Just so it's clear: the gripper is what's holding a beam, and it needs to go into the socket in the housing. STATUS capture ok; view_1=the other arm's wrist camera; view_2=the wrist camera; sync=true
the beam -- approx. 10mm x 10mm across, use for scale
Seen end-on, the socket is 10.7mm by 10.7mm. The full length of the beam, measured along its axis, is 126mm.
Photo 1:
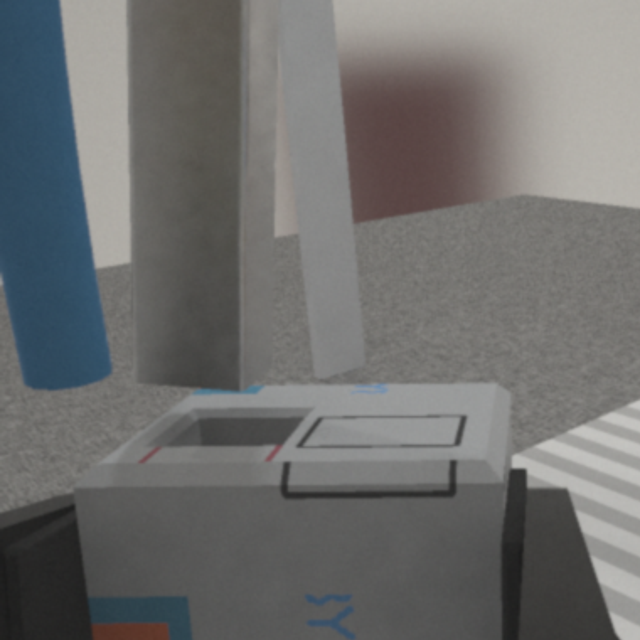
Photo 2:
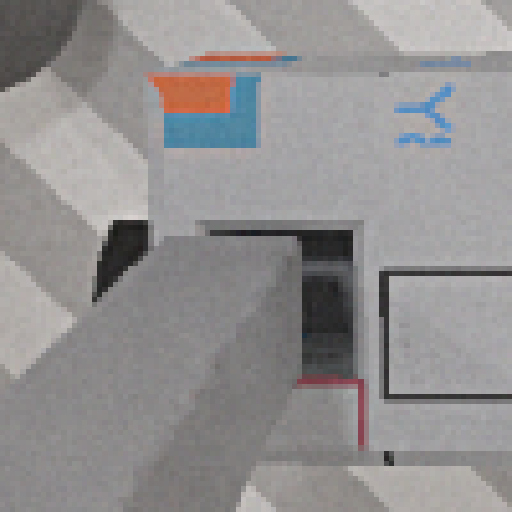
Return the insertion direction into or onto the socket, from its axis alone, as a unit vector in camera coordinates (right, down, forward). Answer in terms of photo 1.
[0.01, 0.97, 0.24]
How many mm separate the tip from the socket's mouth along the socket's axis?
4.9 mm
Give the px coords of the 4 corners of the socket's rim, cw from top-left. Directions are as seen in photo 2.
(205, 231), (352, 232), (354, 379), (208, 378)
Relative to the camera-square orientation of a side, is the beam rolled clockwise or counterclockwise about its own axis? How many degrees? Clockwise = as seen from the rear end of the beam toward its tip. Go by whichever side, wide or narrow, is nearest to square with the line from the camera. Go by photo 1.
19° clockwise
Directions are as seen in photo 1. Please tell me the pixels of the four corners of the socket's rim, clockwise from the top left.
(156, 444), (198, 410), (305, 409), (276, 442)
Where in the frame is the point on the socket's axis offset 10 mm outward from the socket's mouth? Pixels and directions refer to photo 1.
(225, 321)
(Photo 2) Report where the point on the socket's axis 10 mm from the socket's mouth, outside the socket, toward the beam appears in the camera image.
(253, 328)
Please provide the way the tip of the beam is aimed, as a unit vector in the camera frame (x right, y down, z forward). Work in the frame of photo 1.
[-0.09, 0.97, 0.23]
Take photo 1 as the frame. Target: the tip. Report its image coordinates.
(206, 374)
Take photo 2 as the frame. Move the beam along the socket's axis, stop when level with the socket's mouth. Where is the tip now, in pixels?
(244, 295)
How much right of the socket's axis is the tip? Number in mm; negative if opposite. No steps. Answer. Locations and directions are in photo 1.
-2.2
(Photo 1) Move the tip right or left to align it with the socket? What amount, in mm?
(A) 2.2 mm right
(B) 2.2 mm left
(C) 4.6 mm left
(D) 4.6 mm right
A
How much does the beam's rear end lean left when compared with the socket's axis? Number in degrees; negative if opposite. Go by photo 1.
-5
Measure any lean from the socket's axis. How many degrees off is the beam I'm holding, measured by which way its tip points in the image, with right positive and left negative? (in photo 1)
-5°
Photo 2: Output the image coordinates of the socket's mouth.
(280, 305)
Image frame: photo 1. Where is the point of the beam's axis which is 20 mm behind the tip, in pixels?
(206, 156)
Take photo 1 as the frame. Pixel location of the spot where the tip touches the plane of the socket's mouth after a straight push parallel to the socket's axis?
(210, 423)
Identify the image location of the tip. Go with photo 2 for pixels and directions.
(231, 305)
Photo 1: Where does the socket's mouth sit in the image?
(235, 425)
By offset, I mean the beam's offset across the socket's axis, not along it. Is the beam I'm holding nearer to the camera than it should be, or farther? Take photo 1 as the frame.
It's farther than it should be.
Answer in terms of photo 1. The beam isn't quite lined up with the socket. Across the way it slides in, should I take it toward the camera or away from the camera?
toward
